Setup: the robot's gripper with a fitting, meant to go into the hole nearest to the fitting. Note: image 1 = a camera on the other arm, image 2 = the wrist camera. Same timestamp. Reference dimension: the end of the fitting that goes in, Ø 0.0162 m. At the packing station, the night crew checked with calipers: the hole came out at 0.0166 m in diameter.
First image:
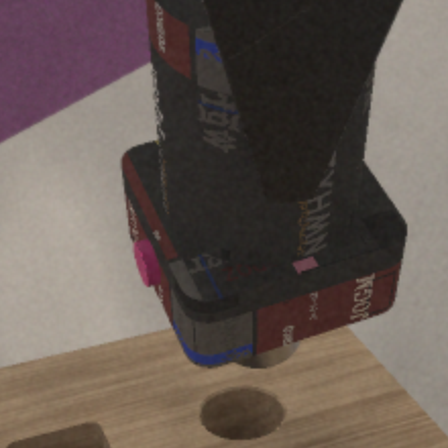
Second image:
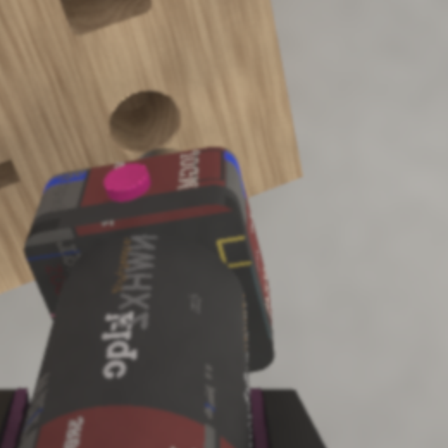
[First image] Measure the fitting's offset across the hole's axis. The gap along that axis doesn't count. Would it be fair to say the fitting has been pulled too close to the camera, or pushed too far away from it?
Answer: pushed

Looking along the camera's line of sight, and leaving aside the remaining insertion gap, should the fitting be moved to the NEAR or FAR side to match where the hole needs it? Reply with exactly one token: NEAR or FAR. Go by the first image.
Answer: NEAR

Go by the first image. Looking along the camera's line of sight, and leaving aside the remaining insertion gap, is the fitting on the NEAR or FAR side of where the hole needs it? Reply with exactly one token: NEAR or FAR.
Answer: FAR

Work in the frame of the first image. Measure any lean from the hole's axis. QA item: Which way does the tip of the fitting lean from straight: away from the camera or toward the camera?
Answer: The tip leans 19.0° away from the camera.

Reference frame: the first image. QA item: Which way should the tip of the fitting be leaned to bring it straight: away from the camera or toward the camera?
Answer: The tip should be leaned 19.0° toward the camera.

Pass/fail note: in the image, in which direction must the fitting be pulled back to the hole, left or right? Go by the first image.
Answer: Left

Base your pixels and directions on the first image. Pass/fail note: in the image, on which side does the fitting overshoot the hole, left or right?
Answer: Right
